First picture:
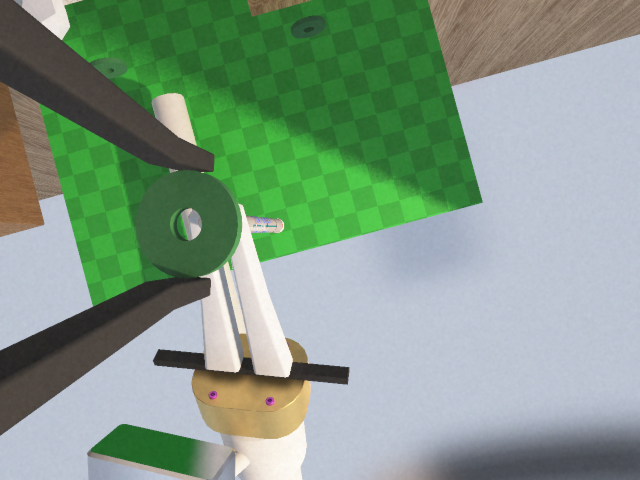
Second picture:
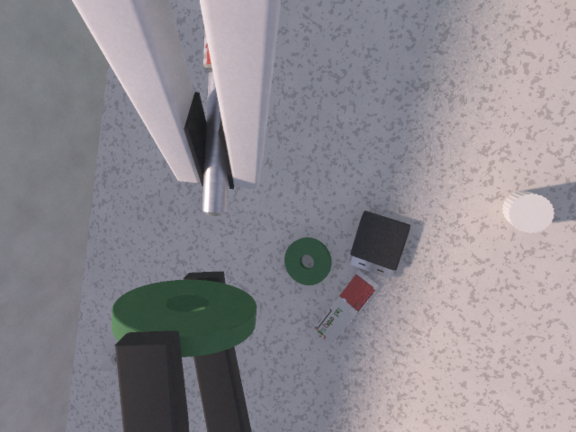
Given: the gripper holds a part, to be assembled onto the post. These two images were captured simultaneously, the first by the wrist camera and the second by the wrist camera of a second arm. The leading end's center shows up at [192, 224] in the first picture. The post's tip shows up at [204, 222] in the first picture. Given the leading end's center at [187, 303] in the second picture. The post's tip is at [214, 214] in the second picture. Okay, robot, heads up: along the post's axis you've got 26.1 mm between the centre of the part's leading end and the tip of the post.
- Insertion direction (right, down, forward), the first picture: [0.16, -0.02, 0.99]
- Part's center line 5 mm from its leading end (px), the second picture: [186, 319]
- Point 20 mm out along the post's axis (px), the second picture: [210, 283]
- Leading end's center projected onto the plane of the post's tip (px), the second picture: [191, 213]
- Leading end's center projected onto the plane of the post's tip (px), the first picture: [217, 225]

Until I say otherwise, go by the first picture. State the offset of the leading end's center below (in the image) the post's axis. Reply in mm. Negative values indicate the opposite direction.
1.1

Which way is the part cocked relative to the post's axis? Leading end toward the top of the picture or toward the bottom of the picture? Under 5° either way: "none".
none

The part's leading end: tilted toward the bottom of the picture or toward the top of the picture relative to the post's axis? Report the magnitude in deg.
0°

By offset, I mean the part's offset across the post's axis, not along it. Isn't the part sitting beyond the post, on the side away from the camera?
No

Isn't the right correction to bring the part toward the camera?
No

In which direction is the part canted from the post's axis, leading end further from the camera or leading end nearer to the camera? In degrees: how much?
0°

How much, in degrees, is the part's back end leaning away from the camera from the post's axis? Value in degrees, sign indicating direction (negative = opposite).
0

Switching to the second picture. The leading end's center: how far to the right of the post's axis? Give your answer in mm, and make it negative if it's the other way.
-6.2

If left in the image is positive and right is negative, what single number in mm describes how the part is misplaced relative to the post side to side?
+6.2 mm
